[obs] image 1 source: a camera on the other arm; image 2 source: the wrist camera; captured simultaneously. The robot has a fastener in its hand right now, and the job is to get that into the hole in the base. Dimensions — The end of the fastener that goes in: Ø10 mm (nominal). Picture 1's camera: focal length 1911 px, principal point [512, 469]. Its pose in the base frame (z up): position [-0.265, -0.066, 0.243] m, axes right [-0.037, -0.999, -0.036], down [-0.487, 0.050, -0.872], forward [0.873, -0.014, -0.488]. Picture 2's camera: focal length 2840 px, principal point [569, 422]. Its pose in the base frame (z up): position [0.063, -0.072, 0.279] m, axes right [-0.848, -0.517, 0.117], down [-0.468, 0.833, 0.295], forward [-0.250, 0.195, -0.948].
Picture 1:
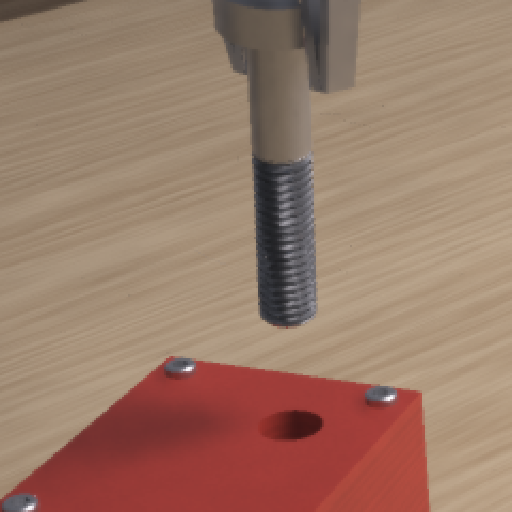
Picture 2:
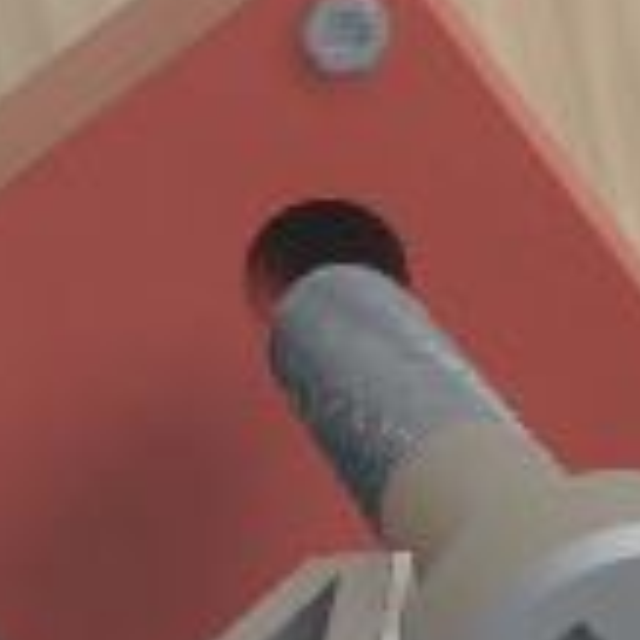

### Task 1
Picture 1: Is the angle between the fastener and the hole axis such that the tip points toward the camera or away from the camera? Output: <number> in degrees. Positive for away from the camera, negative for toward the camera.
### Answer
10
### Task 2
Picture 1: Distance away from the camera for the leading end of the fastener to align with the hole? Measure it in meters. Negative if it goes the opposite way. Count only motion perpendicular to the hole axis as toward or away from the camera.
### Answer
-0.0005
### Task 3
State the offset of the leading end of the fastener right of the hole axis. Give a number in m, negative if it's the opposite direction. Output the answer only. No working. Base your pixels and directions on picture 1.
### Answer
0.0016
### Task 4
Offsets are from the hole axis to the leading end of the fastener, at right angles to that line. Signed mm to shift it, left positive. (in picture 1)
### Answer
1.6 mm
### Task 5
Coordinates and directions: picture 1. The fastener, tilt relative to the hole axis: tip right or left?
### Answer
Left
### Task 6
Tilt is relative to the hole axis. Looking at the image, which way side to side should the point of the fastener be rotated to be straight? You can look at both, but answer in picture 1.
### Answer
Right
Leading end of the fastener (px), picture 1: [288, 313]
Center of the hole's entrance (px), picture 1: [290, 425]
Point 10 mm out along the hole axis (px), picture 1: [285, 374]
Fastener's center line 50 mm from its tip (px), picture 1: [277, 42]
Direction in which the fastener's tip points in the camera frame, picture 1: [-0.04, 0.78, 0.62]
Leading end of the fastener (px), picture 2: [340, 338]
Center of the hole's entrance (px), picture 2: [326, 279]
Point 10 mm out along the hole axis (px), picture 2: [331, 317]
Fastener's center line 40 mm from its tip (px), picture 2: [516, 565]
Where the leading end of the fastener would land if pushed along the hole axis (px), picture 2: [328, 256]
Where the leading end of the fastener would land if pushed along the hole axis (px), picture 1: [299, 422]
